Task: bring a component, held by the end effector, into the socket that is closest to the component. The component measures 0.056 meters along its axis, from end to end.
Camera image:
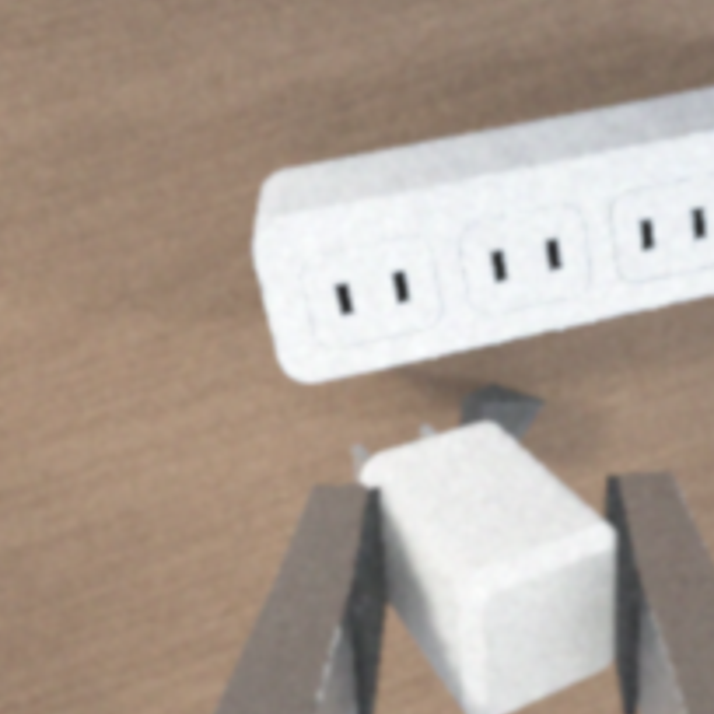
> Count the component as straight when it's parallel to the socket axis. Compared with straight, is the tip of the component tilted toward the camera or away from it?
The tip is tilted 2° away from the camera.

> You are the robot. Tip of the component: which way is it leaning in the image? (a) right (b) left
b

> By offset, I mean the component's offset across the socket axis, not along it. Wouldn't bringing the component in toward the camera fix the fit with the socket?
Yes

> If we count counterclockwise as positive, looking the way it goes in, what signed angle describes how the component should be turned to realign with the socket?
8°

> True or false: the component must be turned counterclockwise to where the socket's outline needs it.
True

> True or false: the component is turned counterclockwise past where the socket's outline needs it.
False
